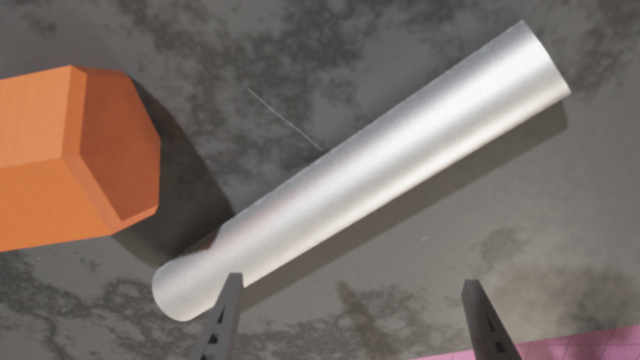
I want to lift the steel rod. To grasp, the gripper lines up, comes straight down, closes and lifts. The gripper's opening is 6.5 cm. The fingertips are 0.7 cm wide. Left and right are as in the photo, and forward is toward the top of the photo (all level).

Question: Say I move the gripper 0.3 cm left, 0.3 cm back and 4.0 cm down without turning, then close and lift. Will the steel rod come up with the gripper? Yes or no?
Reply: No

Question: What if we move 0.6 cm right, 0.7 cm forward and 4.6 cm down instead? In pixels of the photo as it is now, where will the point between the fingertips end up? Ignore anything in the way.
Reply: (368, 172)

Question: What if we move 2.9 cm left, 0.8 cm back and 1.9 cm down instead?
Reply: (264, 254)

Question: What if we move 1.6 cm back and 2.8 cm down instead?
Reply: (349, 251)

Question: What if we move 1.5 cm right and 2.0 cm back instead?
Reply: (396, 325)

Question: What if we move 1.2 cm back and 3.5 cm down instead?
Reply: (348, 230)

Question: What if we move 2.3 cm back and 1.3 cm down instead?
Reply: (350, 298)

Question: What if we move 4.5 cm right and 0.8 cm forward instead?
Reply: (511, 269)
